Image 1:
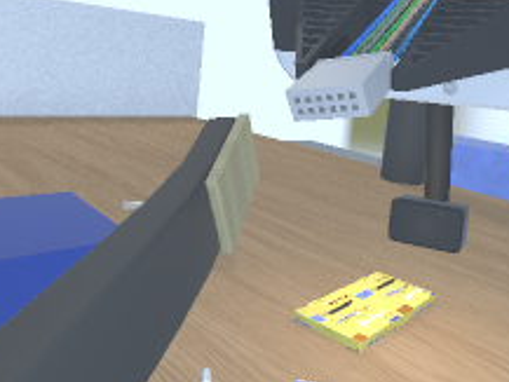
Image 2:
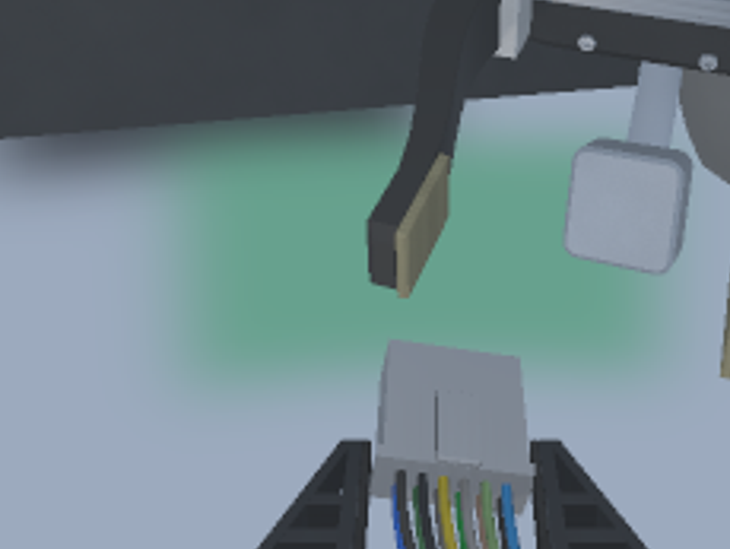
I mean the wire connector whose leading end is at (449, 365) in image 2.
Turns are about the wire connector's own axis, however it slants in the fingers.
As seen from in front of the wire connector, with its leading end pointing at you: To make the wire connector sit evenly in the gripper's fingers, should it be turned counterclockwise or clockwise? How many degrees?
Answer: 11° clockwise
